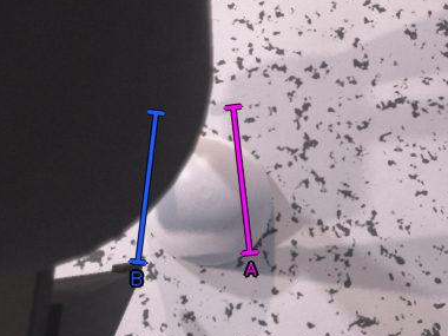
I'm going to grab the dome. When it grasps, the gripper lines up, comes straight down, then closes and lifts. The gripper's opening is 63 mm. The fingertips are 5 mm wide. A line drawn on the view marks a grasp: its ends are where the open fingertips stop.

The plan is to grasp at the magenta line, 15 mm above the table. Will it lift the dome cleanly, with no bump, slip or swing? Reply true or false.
false
